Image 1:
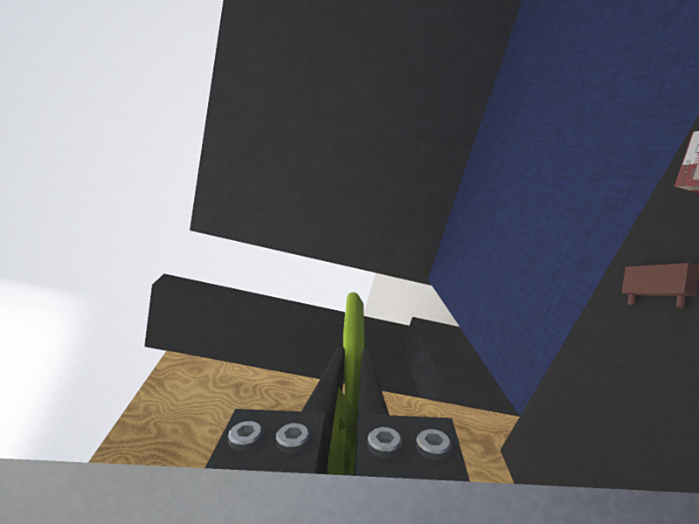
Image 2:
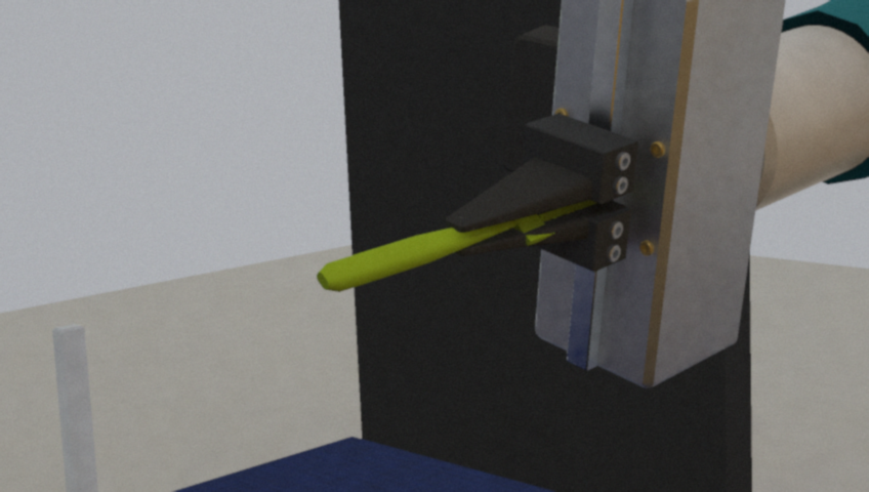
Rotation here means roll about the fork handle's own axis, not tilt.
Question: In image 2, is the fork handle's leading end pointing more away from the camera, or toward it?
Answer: toward
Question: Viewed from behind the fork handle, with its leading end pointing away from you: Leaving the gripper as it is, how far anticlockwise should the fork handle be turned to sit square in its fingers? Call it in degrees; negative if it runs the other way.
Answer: -30
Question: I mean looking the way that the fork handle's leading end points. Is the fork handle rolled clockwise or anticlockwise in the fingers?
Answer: anticlockwise
